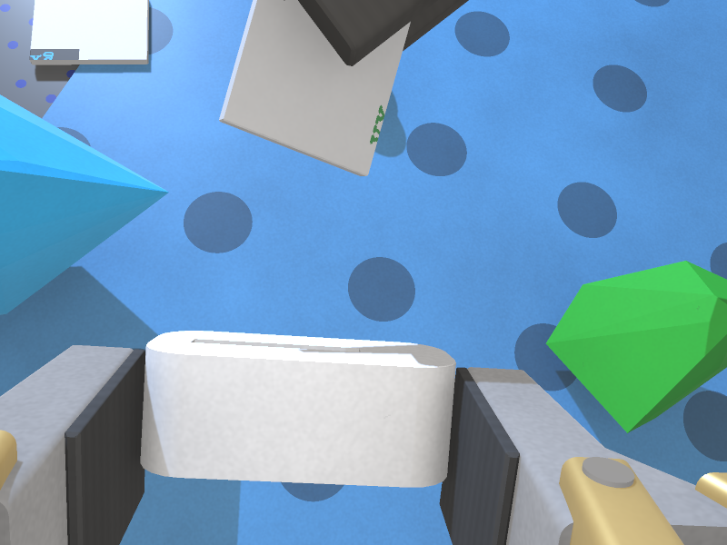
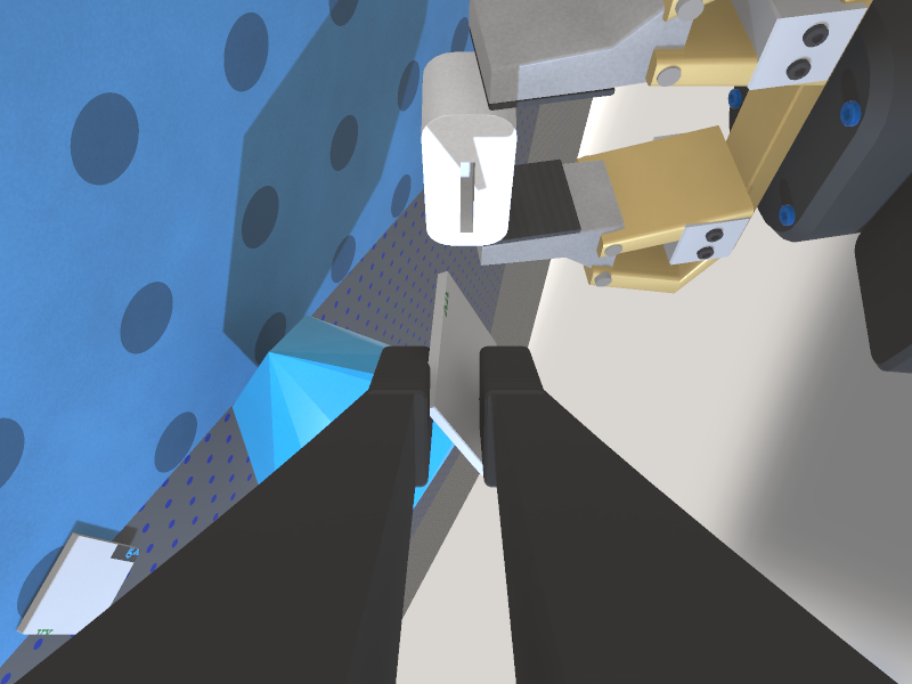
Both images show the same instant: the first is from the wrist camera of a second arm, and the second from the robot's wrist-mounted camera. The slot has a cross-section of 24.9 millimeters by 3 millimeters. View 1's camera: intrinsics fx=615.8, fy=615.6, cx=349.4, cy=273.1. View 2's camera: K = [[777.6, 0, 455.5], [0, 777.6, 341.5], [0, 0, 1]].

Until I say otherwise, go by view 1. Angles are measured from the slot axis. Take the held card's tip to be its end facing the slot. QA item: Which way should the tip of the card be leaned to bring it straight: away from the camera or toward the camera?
The tip should be leaned 3° away from the camera.

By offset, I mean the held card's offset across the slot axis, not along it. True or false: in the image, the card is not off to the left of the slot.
True

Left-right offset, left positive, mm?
-1 mm

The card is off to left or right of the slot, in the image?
Right

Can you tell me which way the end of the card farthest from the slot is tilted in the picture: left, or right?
Right

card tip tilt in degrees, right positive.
-12
